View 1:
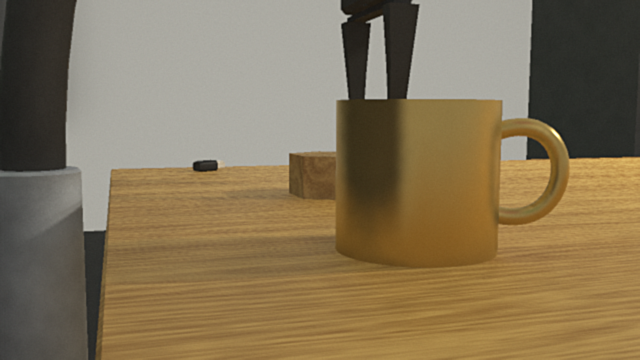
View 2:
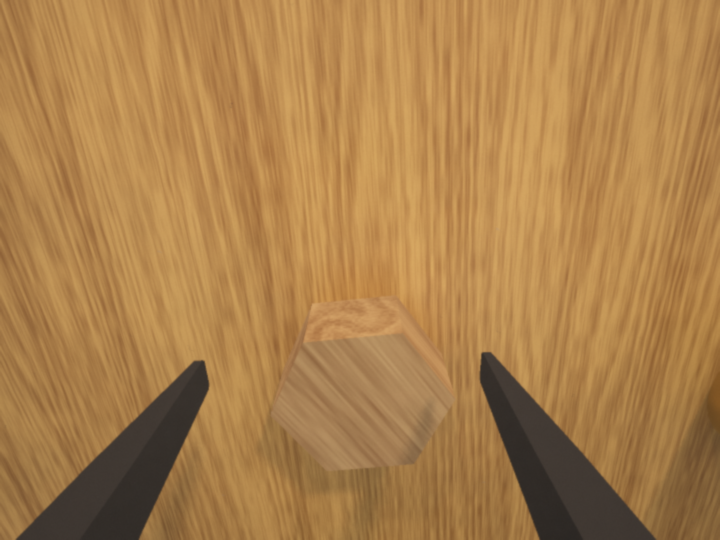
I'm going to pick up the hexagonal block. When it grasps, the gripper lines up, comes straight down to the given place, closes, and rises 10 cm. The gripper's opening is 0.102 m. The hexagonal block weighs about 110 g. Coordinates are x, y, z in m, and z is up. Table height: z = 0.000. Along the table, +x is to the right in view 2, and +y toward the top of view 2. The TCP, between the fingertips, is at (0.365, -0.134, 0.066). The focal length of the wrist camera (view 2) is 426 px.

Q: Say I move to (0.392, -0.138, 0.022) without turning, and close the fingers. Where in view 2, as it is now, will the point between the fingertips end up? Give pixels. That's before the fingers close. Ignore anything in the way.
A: (404, 320)

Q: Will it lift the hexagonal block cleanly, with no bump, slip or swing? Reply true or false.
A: false
